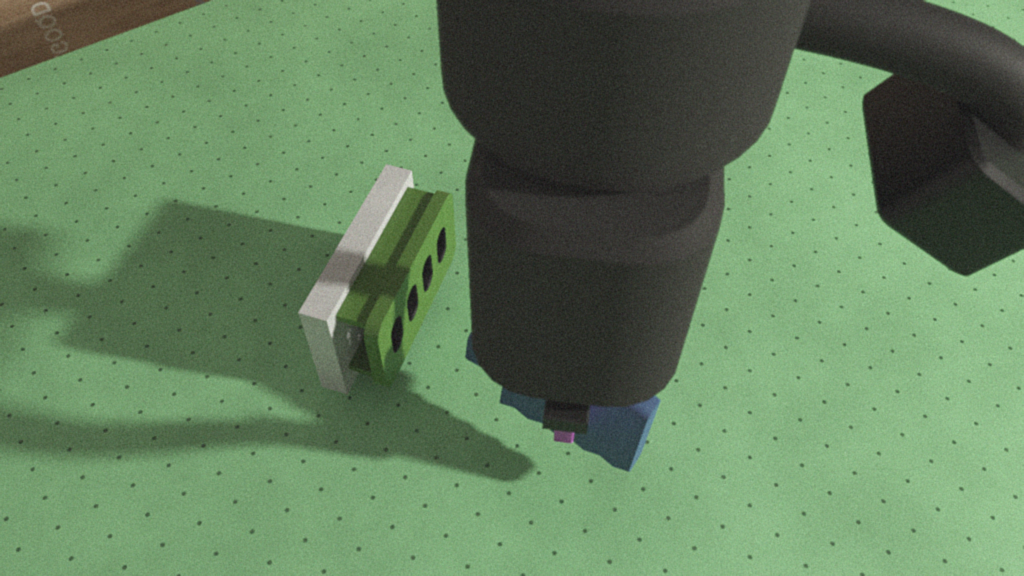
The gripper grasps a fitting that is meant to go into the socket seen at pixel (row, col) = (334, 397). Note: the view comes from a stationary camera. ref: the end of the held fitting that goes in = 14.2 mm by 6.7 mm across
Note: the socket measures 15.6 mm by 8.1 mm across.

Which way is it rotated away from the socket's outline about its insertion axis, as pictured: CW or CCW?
CW

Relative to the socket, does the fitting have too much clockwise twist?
Yes.

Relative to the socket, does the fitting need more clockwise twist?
No.

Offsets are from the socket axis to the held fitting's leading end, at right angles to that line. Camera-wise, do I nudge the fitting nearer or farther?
farther

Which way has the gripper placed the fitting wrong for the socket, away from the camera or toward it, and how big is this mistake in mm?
Toward the camera, 4.2 mm.

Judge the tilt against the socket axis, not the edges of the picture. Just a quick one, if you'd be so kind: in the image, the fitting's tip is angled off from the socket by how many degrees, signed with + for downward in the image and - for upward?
-12°

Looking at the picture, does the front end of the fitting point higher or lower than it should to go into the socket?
higher

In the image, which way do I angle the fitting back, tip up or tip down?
Tip down

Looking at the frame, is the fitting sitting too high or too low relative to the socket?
Too high

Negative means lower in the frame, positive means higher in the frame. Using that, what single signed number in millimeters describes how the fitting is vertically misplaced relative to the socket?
+4.2 mm

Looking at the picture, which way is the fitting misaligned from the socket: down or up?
Up

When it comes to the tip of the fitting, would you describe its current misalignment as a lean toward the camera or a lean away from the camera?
Away

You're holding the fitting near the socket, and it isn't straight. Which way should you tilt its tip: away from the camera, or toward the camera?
toward

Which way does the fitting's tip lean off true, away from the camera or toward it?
Away

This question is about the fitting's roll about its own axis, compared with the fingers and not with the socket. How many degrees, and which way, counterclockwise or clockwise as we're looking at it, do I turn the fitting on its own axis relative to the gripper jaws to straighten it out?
12 degrees counterclockwise
